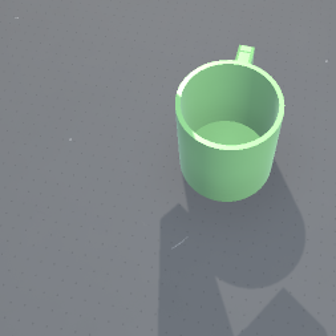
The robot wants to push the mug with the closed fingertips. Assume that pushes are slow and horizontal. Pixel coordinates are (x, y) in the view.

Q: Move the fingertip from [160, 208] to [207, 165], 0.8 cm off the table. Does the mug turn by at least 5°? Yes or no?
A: No
